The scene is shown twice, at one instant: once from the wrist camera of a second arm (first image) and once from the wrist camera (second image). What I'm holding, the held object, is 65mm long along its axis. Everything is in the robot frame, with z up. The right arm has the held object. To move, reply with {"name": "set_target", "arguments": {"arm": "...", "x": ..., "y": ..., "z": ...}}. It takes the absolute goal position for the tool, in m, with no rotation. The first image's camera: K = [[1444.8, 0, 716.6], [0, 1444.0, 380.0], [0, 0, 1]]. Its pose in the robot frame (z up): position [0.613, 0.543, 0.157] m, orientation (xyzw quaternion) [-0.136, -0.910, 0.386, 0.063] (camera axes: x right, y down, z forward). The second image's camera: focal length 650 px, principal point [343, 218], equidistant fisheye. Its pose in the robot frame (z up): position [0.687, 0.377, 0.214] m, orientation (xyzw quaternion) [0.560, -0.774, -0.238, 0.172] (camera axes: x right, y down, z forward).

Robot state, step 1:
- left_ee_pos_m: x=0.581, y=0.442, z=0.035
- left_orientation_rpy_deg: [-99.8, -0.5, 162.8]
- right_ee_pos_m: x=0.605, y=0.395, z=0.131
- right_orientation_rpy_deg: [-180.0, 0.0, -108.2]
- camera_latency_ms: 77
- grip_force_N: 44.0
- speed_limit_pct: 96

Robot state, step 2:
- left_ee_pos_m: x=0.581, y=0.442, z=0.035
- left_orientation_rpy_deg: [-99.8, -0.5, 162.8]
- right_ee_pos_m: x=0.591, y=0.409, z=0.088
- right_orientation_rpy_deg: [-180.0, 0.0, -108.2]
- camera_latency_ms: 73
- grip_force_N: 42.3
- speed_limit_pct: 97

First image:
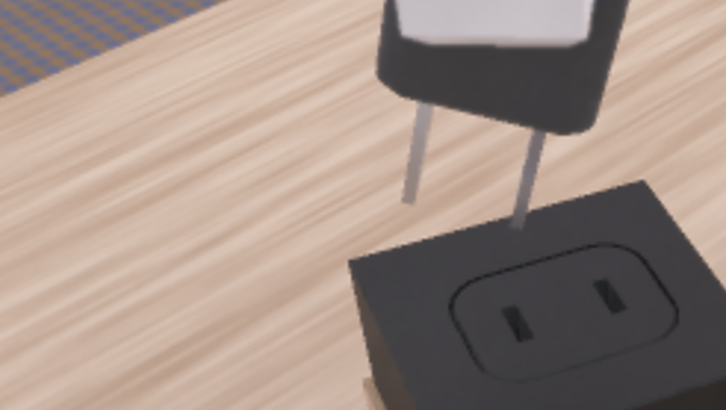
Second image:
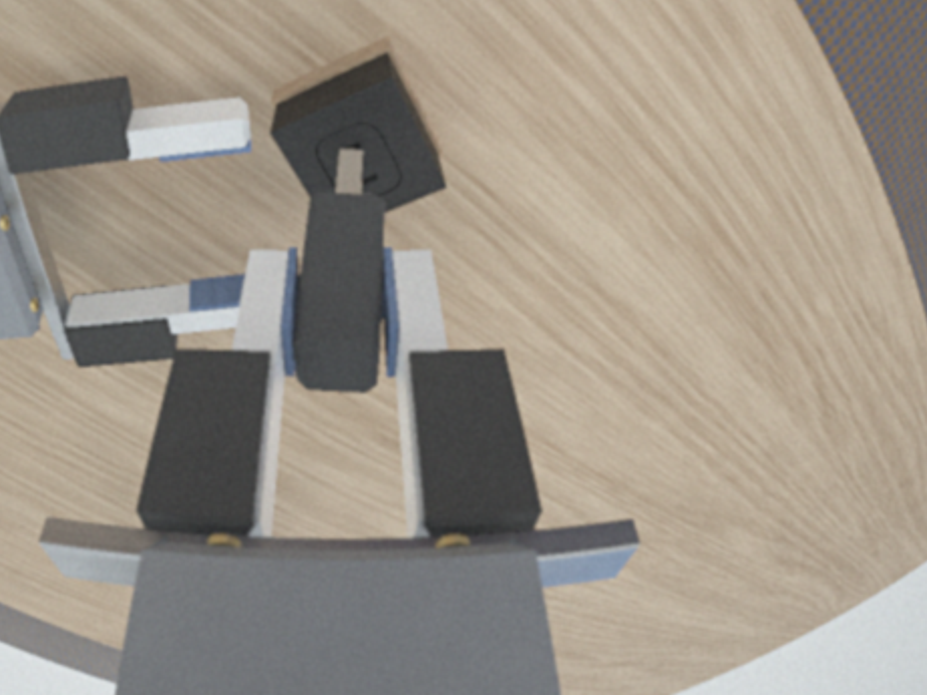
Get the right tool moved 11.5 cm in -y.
{"name": "set_target", "arguments": {"arm": "right", "x": 0.591, "y": 0.294, "z": 0.088}}
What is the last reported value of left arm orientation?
[-99.8, -0.5, 162.8]
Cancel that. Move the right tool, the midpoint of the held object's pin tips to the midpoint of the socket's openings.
{"name": "set_target", "arguments": {"arm": "right", "x": 0.581, "y": 0.410, "z": 0.069}}
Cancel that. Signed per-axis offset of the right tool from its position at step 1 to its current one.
x=-0.014, y=0.014, z=-0.043
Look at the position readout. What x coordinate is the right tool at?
0.591
